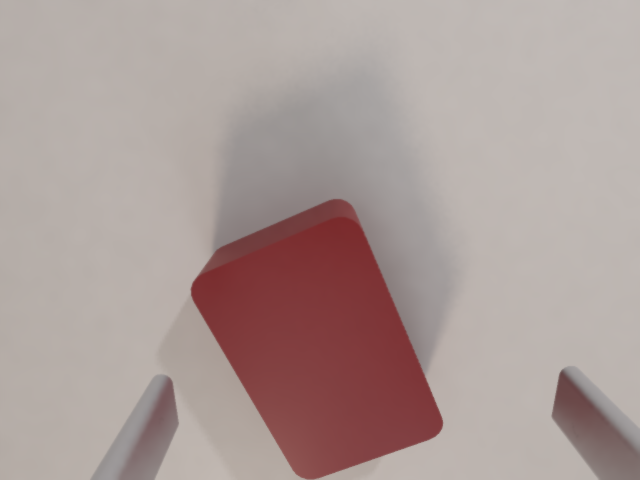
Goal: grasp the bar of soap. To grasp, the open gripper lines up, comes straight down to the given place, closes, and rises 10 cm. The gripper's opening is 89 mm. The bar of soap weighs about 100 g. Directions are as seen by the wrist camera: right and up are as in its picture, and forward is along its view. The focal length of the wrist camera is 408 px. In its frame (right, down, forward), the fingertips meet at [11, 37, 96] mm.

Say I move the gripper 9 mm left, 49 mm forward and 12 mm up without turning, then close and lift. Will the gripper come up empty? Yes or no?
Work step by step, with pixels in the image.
Open fingertips: [198, 313] and [449, 307]
Their height above the table: 12 mm
Way in: clear.
The fingers overlap it by 14 mm from their tips.
Width at the pads: 64 mm
Once gripped, the pads press on it about 20° from head-on.
Weight: about 100 g
Center of mass: [323, 341], 12 mm horizontally from the middle of where it's gripped
The pads can hold that.
Answer: No
